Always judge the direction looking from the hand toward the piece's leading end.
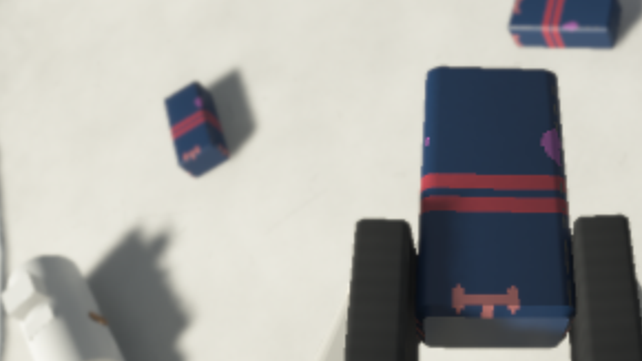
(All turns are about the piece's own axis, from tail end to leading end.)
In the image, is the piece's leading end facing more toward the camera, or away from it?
Away
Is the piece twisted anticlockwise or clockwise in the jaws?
Clockwise
